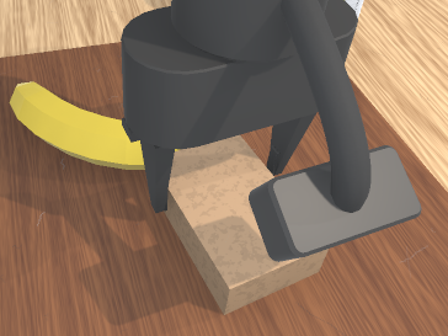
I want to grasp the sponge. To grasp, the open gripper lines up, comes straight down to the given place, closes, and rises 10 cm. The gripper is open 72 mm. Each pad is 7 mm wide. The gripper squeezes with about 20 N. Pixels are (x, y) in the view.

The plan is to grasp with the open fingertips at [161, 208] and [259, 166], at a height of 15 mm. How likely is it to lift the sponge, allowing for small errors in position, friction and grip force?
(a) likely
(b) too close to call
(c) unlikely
a
